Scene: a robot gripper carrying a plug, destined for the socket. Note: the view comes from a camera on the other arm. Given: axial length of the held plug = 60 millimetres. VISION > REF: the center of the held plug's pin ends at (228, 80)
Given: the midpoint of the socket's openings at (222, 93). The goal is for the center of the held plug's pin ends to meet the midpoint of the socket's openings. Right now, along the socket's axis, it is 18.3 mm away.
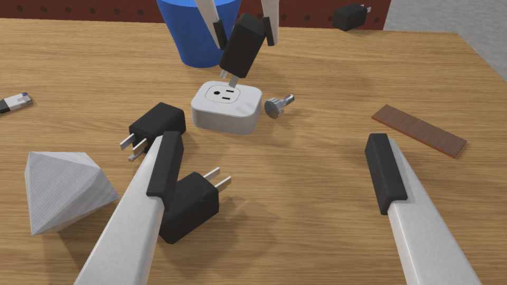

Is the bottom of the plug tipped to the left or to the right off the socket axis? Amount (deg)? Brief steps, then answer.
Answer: Bottom at (228, 80)
50 mm back along its center line: (249, 34)
If it were straight, that would be at (227, 26)
The difference has a component of 21.3 px to the right
At about 1.24 px/mm, that's 21.3 / 1.24 = 17.2 mm
Its top leans asin(17.2 / 50) = 20° that way, so its bottom points to the left
=> 20° left

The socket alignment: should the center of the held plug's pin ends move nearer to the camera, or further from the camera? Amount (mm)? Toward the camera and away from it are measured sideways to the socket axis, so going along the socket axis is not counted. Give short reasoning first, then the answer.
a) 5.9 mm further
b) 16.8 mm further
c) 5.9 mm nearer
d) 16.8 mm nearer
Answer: Bottom at (228, 80), socket at (222, 93)
Gap along the axis ≈ 18.3 mm
Pushed straight in, it lands at (228, 97)
Its miss has a component of 3.5 px nearer to the camera
Scale that way ≈ 0.59 px/mm
Offset = 3.5 / 0.59 = 5.9 mm
=> a

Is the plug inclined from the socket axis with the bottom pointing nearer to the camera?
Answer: No
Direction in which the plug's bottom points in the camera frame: [-0.39, 0.62, 0.69]
